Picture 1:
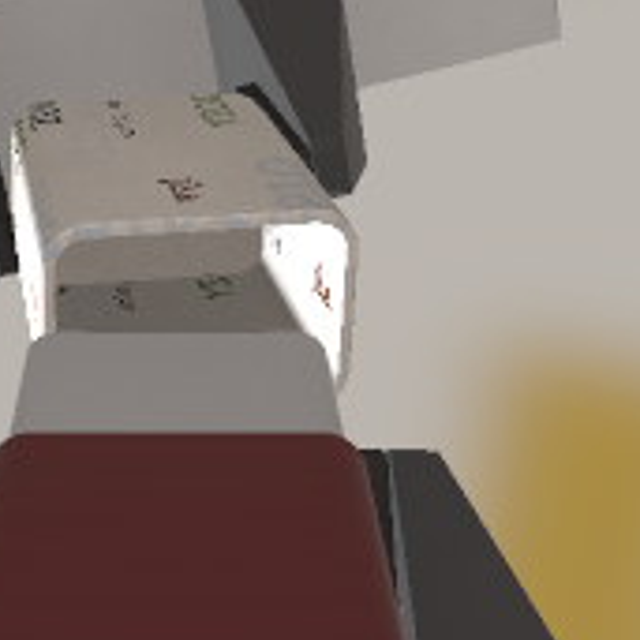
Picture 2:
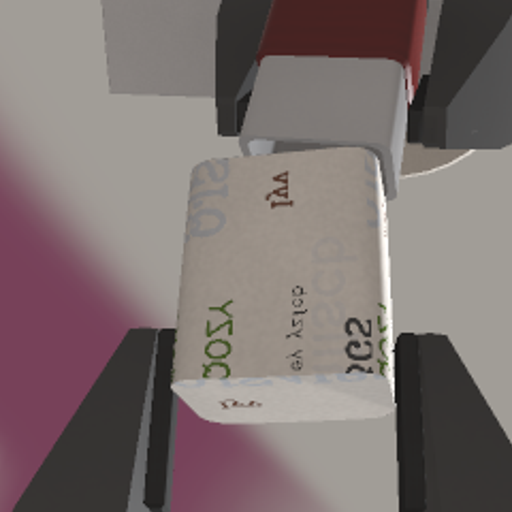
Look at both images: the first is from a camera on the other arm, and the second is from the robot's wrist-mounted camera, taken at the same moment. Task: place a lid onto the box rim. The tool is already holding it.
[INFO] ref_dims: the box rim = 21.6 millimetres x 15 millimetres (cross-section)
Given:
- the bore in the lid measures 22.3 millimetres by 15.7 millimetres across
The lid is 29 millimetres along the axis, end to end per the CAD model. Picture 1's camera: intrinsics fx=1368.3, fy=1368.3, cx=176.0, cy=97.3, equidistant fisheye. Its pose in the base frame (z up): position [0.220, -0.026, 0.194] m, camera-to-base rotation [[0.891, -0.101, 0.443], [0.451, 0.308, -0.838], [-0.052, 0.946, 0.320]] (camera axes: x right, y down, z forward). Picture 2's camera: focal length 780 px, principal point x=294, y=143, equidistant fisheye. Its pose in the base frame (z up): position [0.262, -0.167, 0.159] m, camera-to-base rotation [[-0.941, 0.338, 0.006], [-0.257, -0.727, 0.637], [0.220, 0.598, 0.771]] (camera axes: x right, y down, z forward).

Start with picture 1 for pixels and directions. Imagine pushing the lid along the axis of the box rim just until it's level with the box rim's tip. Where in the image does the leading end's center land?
x=203, y=365

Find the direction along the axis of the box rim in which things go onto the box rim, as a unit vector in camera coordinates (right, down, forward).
[0.00, 0.30, -0.96]

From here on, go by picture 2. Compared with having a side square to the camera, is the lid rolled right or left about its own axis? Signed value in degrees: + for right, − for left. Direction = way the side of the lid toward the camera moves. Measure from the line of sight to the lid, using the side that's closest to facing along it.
-11

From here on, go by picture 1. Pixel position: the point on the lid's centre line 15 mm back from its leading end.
x=167, y=246

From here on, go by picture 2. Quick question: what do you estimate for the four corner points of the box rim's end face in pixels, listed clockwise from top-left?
x=234, y=134, x=390, y=143, x=398, y=202, x=258, y=191

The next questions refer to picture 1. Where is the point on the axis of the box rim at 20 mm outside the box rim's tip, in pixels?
x=176, y=304

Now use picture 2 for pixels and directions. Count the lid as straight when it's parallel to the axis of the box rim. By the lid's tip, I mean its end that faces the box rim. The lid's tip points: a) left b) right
a

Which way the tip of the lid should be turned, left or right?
It should be turned to the right.

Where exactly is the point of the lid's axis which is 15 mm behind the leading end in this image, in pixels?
x=289, y=291

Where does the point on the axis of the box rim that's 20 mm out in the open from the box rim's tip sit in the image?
x=292, y=297

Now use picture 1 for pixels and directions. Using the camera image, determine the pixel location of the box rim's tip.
x=176, y=423

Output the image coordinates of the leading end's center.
x=201, y=325

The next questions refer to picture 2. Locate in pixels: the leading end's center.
x=291, y=189

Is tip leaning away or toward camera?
away

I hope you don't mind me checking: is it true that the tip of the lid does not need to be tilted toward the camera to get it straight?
No

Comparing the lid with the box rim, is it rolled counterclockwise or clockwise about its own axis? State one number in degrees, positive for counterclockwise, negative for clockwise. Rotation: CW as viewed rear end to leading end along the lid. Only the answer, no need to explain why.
1

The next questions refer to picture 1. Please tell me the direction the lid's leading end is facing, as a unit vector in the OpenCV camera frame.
[0.18, 0.30, -0.94]

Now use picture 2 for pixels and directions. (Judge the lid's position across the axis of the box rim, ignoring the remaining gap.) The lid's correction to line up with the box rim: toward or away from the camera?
Away

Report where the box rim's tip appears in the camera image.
x=319, y=169

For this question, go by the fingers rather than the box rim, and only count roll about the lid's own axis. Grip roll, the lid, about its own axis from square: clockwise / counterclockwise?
counterclockwise

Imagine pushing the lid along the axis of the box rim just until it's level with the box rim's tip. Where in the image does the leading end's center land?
x=300, y=149

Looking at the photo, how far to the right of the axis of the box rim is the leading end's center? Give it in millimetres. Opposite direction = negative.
-3

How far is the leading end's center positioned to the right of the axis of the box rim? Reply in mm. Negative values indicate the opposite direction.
-3

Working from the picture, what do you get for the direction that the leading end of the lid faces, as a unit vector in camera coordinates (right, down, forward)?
[0.01, -0.81, 0.59]

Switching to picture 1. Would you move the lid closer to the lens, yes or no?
No

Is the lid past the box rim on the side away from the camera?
No
